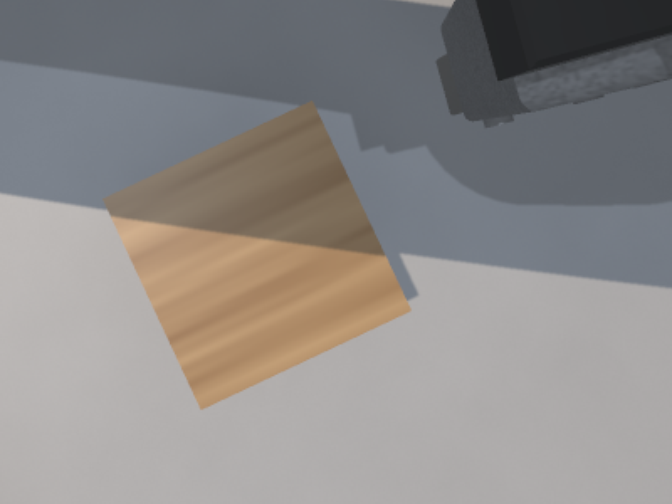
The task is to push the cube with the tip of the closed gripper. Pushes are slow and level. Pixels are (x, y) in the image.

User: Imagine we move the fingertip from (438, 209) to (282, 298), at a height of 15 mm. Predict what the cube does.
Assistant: It slides, and turns clockwise by about 40° (seen from above).
